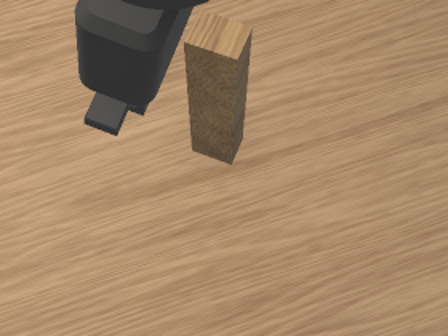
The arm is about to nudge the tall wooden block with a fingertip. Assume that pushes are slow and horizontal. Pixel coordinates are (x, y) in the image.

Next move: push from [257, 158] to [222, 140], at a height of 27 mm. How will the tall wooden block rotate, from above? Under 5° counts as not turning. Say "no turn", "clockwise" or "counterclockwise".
clockwise
